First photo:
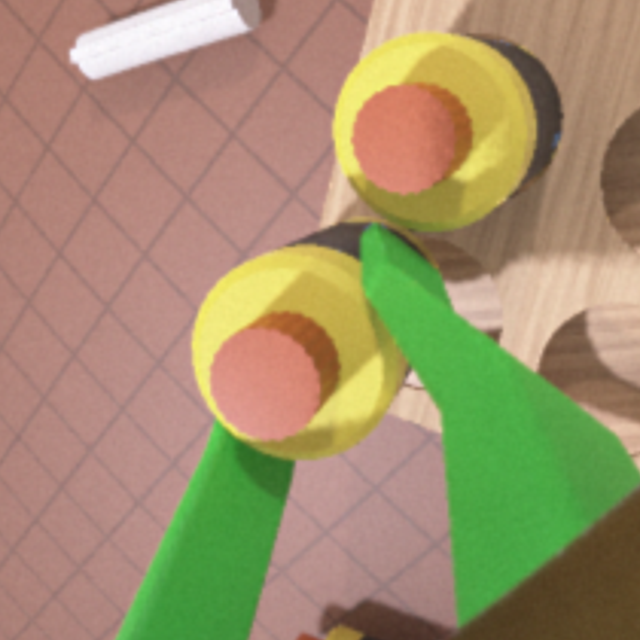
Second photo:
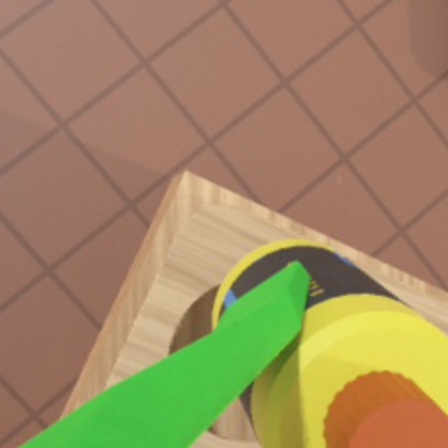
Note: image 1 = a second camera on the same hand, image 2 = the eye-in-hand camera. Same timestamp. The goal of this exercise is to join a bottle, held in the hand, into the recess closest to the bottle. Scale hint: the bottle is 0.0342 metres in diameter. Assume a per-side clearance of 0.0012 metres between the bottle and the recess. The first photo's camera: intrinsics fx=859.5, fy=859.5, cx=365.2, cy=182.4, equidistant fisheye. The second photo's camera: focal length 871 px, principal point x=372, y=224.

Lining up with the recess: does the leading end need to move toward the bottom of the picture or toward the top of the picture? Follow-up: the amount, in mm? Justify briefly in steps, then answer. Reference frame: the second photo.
Leading end at x=290, y=314, recess at x=252, y=359
Gap along the axis ≈ 4.4 mm
Pushed straight in, it lands at x=286, y=311
Its miss has a component of 46.7 px toward the top of the picture
Scale that way ≈ 4.51 px/mm
Offset = 46.7 / 4.51 = 10.4 mm
Answer: 10.4 mm down

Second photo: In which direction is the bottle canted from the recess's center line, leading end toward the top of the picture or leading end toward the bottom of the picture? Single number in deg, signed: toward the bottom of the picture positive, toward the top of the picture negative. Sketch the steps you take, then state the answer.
Leading end at x=290, y=314
50 mm back along its center line: x=356, y=397
If it were straight, that would be at x=342, y=353
The difference has a component of 45.6 px toward the bottom of the picture
At about 6.12 px/mm, that's 45.6 / 6.12 = 7.5 mm
Its tail end leans asin(7.5 / 50) = 9° that way, so its leading end points toward the top of the picture
Answer: -9

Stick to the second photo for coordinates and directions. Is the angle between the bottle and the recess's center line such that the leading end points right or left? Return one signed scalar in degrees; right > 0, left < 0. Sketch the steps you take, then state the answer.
Leading end at x=290, y=314
50 mm back along its center line: x=356, y=397
If it were straight, that would be at x=342, y=353
The difference has a component of 14.5 px right
At about 5.97 px/mm, that's 14.5 / 5.97 = 2.4 mm
Its tail end leans asin(2.4 / 50) = 3° that way, so its leading end points left
Answer: -3

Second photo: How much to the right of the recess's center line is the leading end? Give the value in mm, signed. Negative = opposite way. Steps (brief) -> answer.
Leading end at x=290, y=314, recess at x=252, y=359
Gap along the axis ≈ 4.4 mm
Pushed straight in, it lands at x=286, y=311
Its miss has a component of 34.2 px right
Scale that way ≈ 4.5 px/mm
Offset = 34.2 / 4.5 = 7.6 mm
Answer: 7.6
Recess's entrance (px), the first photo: x=423, y=315
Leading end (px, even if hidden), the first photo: x=368, y=292
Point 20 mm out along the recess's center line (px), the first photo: x=396, y=342
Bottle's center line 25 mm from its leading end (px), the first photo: x=342, y=315
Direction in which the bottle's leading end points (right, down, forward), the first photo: [0.21, -0.06, 0.98]
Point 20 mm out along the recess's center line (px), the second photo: x=265, y=377
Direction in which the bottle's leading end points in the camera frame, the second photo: [-0.30, -0.18, 0.94]
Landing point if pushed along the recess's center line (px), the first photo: x=375, y=287

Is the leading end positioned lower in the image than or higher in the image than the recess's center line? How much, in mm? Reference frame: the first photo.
5.6 mm higher

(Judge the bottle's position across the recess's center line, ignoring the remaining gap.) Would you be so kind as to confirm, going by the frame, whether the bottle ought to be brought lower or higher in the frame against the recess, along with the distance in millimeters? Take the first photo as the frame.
Lower, 5.6 mm
